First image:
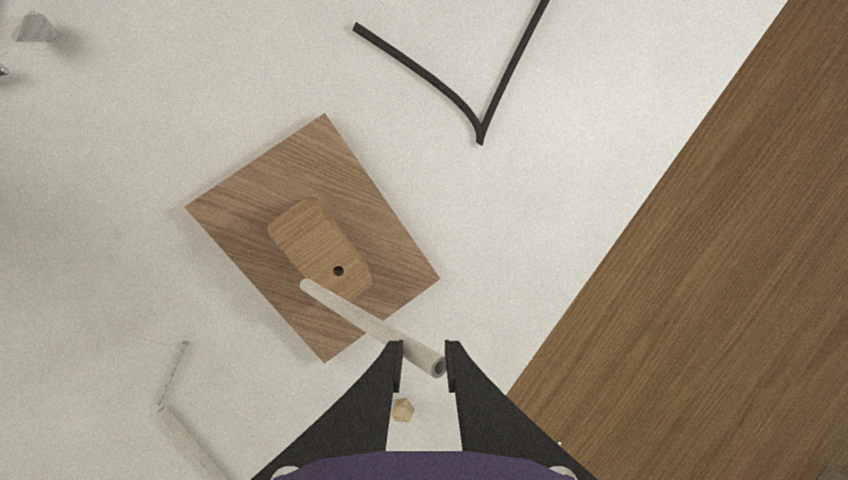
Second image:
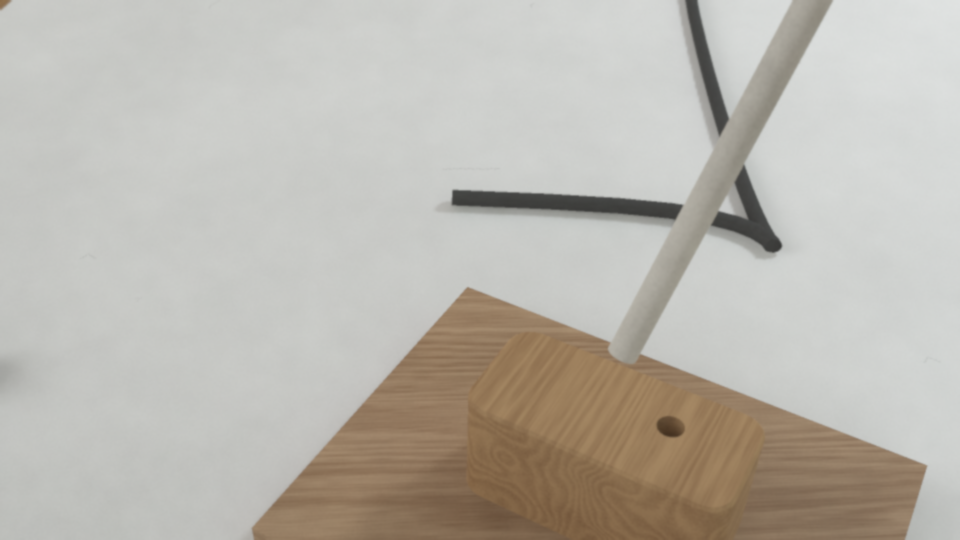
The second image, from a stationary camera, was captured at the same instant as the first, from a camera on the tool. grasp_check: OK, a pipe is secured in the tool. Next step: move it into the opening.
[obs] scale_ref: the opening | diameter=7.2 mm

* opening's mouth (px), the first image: (338, 271)
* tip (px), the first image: (306, 284)
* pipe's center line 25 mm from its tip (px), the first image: (322, 294)
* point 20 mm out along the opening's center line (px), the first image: (337, 279)
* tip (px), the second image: (622, 354)
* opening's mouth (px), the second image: (670, 426)
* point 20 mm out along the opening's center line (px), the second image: (682, 370)
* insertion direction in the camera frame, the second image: [-0.02, 0.77, 0.64]
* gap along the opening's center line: 31.0 mm
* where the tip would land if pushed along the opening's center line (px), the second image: (608, 444)
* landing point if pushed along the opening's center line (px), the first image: (311, 270)
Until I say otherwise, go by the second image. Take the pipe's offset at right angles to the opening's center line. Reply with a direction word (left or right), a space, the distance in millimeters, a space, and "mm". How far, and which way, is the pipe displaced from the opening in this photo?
left 14.2 mm
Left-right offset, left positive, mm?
14.2 mm
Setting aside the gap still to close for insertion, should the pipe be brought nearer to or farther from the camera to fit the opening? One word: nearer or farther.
farther
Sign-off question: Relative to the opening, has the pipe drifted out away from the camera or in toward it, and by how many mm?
In toward the camera, 9.9 mm
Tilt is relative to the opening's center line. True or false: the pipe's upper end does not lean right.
false
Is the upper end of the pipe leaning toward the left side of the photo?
No
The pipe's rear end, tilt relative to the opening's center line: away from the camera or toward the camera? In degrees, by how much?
away, 19°
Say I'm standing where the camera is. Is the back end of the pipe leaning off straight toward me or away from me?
Away
